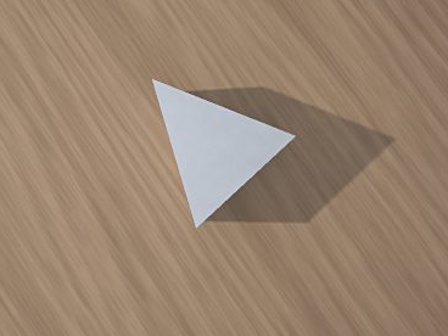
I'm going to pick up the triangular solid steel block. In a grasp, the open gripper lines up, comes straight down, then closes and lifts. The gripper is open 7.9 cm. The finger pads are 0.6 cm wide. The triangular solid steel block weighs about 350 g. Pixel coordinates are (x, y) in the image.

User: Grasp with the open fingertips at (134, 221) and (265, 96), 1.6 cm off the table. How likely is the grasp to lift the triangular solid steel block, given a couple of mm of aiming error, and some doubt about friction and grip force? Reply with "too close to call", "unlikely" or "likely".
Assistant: too close to call
